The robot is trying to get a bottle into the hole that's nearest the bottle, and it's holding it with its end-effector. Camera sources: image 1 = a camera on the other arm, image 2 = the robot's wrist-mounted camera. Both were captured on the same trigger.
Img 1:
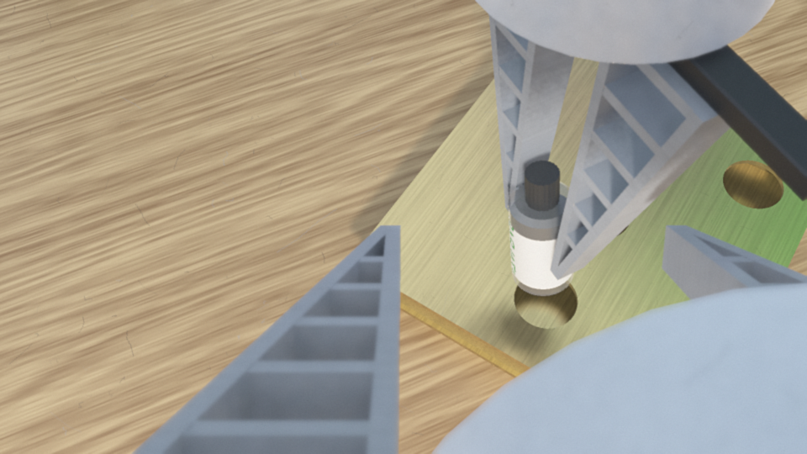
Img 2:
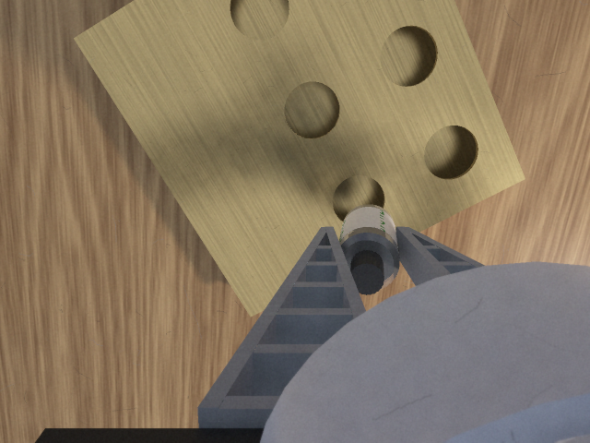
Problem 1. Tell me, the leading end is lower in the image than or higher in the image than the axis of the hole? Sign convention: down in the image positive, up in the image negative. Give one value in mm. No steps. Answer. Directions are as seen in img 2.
5
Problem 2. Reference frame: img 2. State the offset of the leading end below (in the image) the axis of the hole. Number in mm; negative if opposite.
5
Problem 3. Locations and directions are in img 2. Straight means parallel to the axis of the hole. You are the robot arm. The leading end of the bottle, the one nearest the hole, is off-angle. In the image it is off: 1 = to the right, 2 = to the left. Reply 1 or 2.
1
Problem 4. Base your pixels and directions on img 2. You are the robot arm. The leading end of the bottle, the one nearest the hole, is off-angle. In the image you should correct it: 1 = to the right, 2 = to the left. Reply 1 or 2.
2
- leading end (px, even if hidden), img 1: (542, 274)
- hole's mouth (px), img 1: (545, 299)
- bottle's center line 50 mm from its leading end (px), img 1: (542, 178)
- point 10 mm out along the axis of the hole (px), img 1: (548, 287)
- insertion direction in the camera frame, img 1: [0.04, 0.52, 0.85]
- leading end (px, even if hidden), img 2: (368, 228)
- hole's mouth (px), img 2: (358, 201)
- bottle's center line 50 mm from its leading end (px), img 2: (366, 275)
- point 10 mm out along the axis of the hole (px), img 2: (362, 206)
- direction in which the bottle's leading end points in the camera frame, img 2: [0.17, -0.31, 0.94]
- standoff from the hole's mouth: 26 mm
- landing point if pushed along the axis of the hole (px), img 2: (358, 211)
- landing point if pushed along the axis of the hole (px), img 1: (534, 305)
